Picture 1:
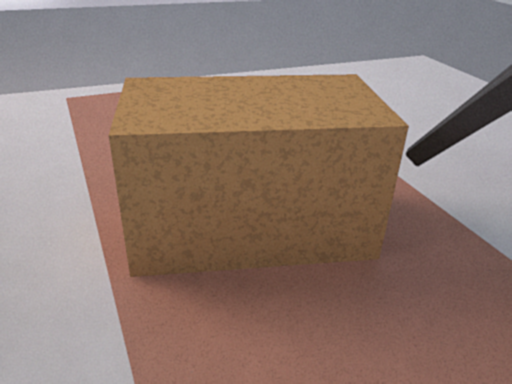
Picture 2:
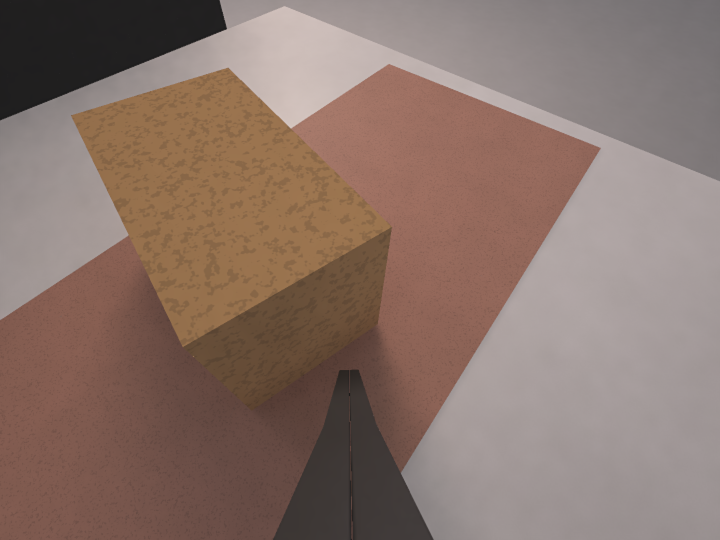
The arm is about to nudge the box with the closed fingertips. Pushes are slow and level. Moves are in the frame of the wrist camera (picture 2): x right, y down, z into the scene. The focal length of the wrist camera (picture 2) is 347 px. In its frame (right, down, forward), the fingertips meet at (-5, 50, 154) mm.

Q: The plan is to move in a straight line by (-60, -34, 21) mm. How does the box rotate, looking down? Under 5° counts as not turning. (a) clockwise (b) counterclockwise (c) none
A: a

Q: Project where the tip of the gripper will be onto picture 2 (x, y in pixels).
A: (230, 301)

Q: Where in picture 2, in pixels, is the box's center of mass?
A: (239, 229)

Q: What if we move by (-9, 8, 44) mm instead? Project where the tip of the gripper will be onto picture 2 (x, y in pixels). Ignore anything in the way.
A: (335, 371)

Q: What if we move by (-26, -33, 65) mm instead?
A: (310, 296)

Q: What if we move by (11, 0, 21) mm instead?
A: (373, 369)
